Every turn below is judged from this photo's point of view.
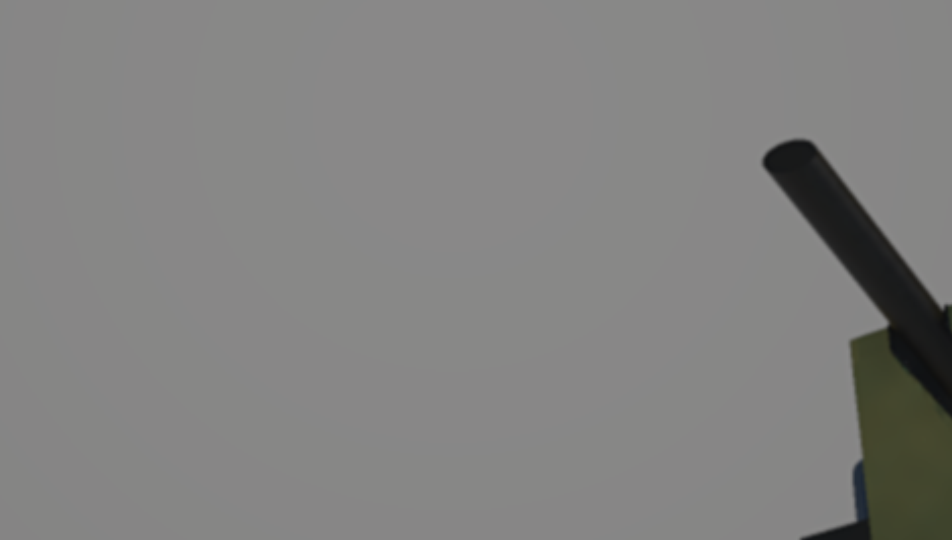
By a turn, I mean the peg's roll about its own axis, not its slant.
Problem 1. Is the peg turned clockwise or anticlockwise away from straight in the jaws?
Clockwise

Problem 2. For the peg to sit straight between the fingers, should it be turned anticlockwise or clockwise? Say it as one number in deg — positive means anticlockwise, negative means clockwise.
18
